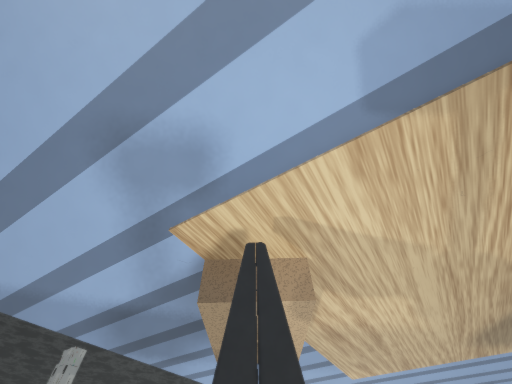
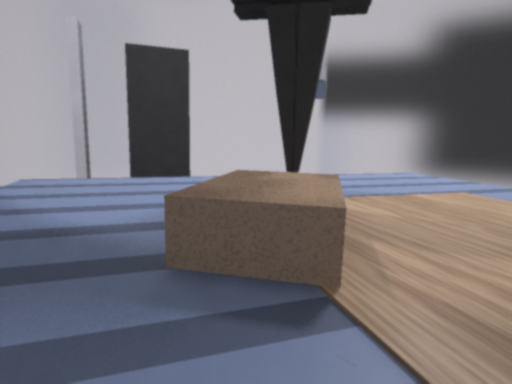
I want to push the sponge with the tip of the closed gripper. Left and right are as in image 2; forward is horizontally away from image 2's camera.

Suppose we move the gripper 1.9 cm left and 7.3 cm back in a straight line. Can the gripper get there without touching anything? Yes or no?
No
